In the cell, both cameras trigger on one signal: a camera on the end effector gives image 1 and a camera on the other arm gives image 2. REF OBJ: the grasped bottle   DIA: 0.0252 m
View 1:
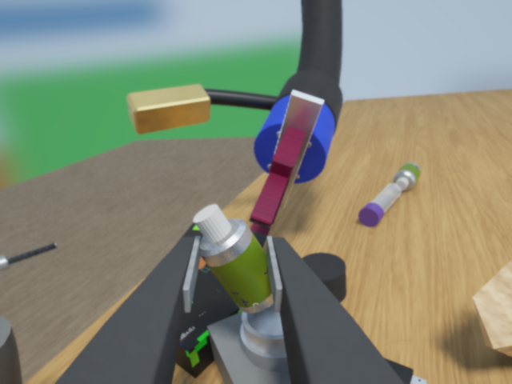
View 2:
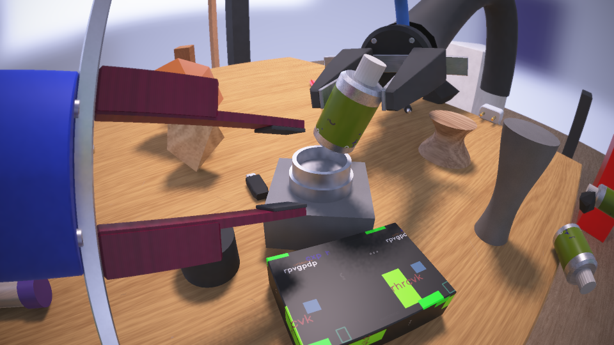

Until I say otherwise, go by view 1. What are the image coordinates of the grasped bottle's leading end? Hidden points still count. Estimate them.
x=261, y=294
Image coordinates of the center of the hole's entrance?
x=275, y=312
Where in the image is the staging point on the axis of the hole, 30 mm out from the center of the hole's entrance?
x=269, y=263
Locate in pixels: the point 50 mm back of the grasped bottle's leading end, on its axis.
x=208, y=217
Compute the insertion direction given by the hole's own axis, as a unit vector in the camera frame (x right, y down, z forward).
[0.12, 0.92, 0.36]
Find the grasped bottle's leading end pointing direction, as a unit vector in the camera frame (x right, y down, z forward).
[0.48, 0.80, 0.37]
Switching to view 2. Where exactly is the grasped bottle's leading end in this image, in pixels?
x=332, y=141
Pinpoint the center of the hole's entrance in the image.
x=321, y=158
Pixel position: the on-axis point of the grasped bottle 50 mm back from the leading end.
x=372, y=64
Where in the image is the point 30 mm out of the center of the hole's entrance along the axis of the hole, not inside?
x=324, y=110
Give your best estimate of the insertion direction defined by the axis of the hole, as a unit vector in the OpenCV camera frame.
[-0.02, 0.85, 0.53]
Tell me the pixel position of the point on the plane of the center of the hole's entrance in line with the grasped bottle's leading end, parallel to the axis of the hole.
x=331, y=160
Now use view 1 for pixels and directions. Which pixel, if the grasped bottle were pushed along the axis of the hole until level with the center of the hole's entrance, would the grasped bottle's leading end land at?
x=264, y=314
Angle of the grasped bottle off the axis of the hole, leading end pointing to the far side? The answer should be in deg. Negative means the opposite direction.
2
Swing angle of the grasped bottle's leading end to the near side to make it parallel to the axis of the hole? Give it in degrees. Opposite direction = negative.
2
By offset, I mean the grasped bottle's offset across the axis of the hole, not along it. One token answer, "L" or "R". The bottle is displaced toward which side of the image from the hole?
L
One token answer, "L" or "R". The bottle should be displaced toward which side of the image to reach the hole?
R
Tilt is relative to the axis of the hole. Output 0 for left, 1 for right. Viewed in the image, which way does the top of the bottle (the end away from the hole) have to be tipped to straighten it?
1
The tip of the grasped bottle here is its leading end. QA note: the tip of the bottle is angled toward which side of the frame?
Right
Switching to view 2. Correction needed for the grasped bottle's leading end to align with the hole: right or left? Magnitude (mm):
Left, 5.5 mm
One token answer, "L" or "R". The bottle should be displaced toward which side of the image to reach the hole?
L
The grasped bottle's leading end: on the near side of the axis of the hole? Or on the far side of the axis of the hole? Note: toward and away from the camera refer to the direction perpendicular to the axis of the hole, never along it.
Near side
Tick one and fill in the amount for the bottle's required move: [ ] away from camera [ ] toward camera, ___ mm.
Away from camera, 1.8 mm
